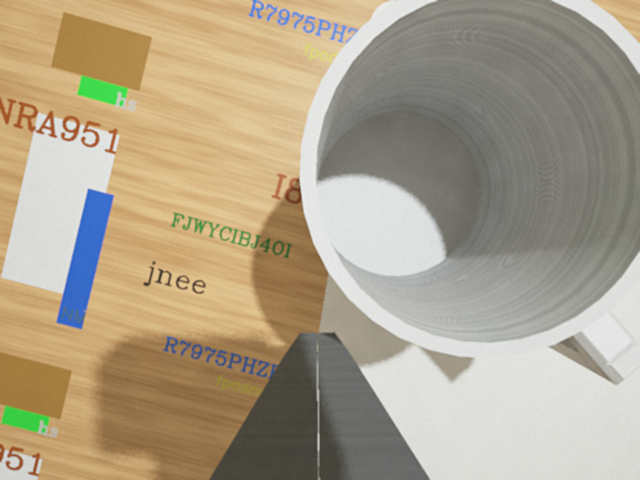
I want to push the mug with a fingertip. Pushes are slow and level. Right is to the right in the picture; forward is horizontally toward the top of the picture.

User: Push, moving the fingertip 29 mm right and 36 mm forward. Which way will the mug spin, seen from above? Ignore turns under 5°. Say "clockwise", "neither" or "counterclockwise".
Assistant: neither
